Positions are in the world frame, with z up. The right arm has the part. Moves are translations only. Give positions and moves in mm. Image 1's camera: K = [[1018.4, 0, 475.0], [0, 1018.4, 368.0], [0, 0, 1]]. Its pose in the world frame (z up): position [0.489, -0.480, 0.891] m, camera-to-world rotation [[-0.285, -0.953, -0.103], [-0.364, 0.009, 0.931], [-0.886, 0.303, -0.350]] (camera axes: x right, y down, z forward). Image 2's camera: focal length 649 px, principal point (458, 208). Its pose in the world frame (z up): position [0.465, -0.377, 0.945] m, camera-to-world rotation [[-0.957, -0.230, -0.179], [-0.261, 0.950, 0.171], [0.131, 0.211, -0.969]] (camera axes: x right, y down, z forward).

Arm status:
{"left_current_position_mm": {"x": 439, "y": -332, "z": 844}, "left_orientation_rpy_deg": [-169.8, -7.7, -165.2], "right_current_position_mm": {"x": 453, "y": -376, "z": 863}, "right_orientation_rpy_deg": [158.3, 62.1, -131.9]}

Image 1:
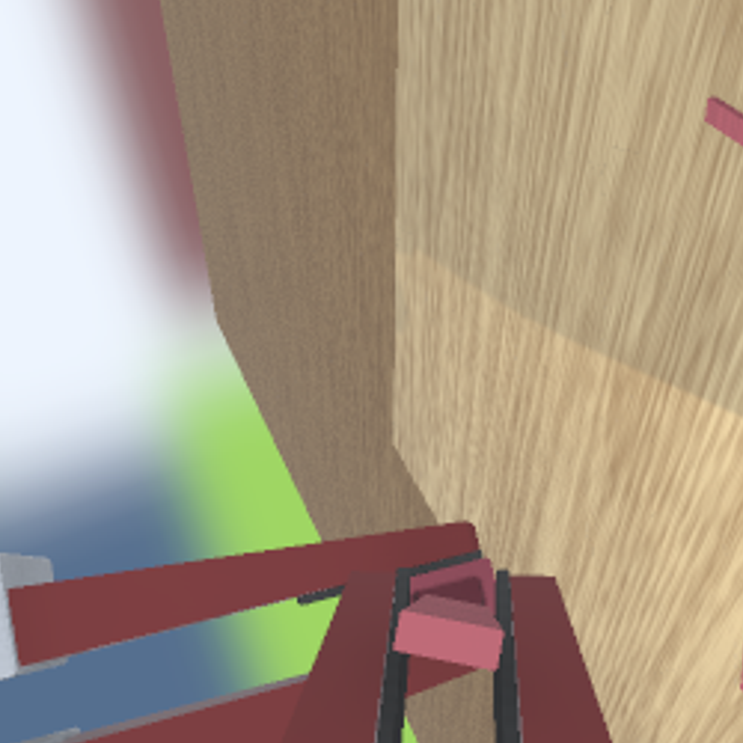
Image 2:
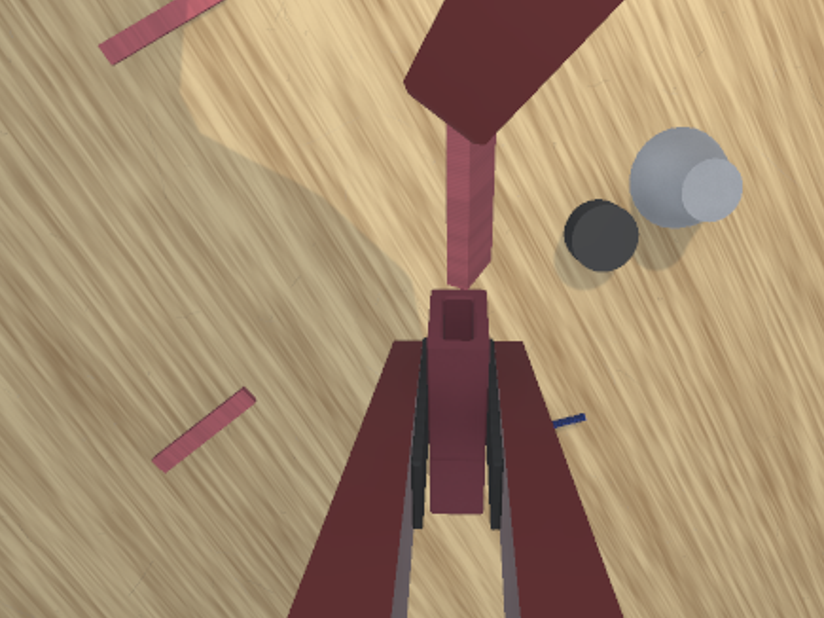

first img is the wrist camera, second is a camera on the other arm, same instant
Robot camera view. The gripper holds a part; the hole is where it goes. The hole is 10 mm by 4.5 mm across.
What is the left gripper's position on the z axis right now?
844

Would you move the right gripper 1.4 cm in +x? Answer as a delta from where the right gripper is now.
{"x": 14, "y": 0, "z": 0}

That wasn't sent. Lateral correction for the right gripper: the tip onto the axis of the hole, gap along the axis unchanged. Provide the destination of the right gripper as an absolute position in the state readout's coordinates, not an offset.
{"x": 455, "y": -375, "z": 863}

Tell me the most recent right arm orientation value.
[158.3, 62.1, -131.9]
